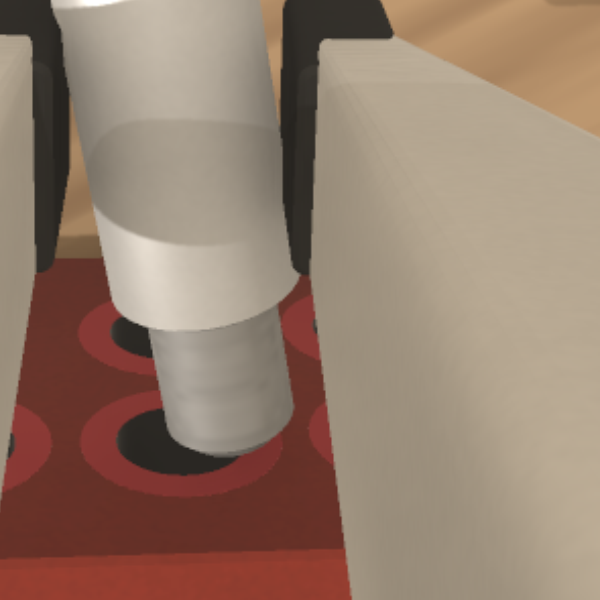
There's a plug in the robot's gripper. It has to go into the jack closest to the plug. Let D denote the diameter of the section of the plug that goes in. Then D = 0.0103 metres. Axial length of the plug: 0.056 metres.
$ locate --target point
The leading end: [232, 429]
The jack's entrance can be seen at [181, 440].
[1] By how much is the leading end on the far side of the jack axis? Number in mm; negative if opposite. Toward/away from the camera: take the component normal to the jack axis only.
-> 0
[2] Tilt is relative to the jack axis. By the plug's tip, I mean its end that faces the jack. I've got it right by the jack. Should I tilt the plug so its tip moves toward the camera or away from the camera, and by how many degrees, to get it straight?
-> Tip toward the camera, 4°
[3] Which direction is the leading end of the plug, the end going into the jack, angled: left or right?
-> right
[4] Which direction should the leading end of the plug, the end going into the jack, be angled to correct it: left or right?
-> left
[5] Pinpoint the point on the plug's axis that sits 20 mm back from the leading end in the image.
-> [193, 210]
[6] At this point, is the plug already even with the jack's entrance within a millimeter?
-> yes
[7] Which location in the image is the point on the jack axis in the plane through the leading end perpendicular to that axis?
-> [181, 431]
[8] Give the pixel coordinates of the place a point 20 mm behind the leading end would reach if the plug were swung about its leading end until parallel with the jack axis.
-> [238, 200]
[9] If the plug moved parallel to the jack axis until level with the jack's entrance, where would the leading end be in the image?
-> [232, 438]
